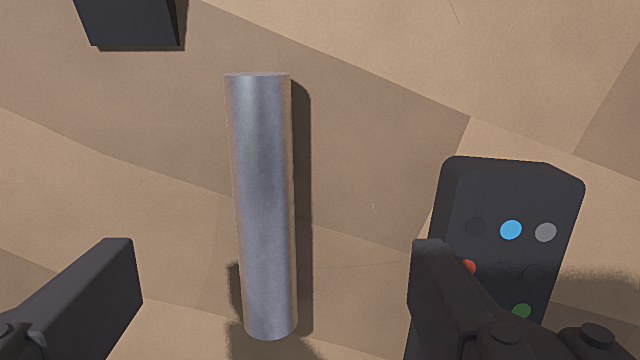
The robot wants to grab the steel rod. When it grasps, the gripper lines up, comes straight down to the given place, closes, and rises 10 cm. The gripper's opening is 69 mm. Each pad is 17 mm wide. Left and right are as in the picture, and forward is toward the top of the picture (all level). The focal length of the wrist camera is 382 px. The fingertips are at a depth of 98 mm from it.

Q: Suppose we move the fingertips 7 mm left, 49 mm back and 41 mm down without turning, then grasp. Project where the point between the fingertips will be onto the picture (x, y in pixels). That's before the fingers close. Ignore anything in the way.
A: (271, 321)

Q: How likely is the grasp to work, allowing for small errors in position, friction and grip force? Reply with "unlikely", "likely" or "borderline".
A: likely

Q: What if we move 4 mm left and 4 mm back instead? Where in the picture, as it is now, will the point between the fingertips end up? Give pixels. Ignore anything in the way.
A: (260, 285)

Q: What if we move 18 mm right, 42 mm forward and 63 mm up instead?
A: (432, 246)

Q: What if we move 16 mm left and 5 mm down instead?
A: (214, 263)

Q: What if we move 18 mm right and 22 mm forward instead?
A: (347, 190)
